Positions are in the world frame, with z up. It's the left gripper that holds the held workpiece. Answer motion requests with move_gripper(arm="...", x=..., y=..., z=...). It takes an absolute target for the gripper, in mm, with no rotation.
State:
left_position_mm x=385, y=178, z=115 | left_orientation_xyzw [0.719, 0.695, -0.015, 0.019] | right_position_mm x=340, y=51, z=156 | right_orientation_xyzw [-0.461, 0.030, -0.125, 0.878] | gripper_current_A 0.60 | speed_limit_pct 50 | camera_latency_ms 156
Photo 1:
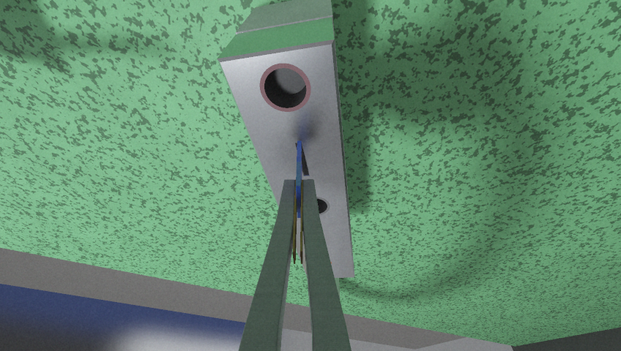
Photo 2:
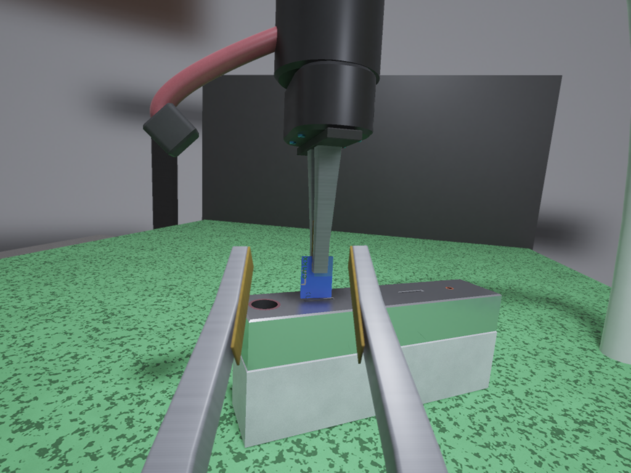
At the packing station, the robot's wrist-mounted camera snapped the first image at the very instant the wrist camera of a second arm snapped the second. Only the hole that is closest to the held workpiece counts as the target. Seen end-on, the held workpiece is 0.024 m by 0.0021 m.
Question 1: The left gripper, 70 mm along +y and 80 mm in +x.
move_gripper(arm="left", x=465, y=248, z=115)
